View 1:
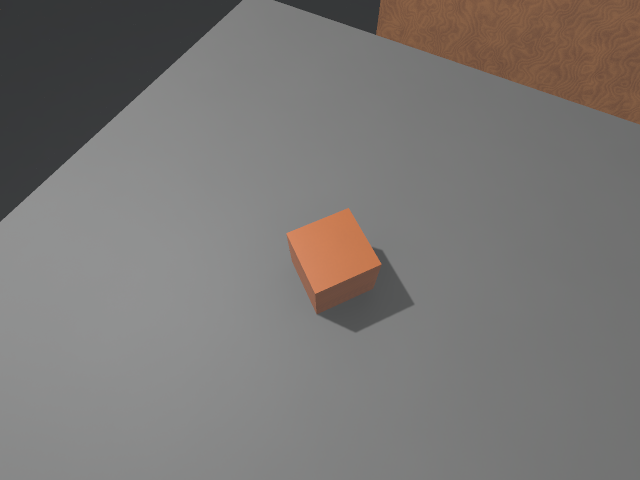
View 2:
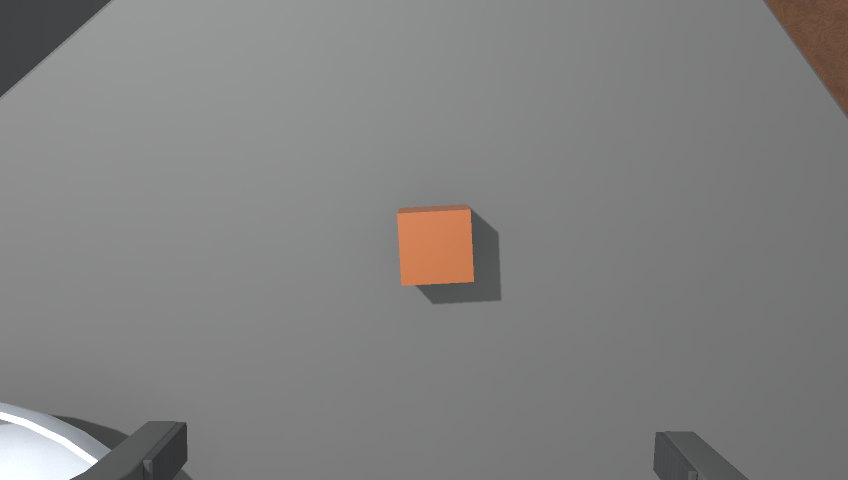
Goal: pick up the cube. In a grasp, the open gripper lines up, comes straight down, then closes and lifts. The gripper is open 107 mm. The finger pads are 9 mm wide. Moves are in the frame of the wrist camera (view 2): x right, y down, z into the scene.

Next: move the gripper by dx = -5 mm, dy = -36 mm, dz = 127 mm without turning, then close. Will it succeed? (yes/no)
no

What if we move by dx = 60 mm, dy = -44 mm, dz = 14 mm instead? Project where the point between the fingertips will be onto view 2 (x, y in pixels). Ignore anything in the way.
(658, 254)

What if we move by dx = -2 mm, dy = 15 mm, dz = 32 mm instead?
(415, 464)
